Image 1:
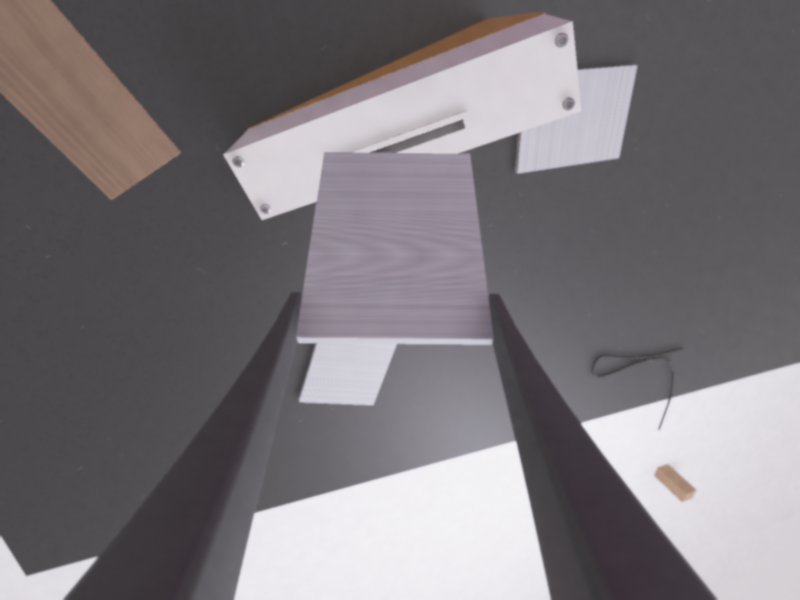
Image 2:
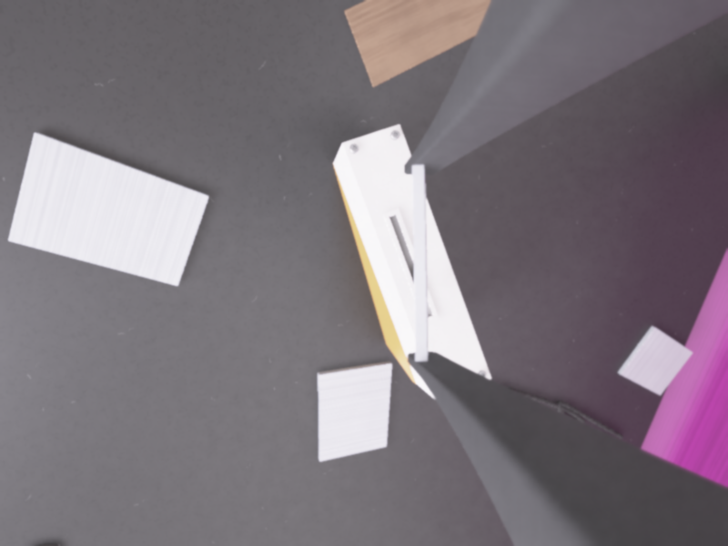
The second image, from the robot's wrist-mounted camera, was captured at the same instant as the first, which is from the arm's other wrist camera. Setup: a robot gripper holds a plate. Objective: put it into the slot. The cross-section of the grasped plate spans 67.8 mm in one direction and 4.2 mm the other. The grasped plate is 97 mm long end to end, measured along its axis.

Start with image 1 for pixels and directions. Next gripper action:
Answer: Tilt the plate's rear end 20° nearer to the camera, pivoting on its leading end. Turn it 20° anticlockwise, as seen from its rear end. Move the plate 1 mm to the right and 1 mm further from the camera. Then slide it straight in.
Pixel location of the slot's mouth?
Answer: (398, 146)
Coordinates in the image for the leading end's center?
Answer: (397, 156)
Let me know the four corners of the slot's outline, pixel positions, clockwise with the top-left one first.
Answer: (334, 164), (463, 118), (465, 128), (338, 173)
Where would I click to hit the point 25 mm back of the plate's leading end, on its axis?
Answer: (396, 193)
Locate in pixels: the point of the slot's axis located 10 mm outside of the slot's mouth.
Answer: (398, 153)
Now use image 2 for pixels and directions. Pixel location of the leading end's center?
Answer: (423, 265)
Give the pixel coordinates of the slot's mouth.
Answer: (411, 266)
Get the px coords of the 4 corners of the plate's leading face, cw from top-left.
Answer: (419, 207), (426, 207), (428, 323), (421, 323)
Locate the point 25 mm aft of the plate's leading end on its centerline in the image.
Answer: (423, 264)
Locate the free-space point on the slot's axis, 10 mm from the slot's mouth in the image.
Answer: (416, 266)
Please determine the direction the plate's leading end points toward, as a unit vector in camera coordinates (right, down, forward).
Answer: [0.16, -0.01, 0.99]
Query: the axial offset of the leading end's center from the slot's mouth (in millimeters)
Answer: 19 mm
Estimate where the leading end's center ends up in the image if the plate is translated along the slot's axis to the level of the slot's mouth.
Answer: (413, 265)
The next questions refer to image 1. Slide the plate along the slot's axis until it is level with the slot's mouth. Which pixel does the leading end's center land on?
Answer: (397, 143)
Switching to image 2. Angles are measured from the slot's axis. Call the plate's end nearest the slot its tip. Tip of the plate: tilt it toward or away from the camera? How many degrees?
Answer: Toward, 20°
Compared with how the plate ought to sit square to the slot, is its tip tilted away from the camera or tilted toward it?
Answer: Away from the camera
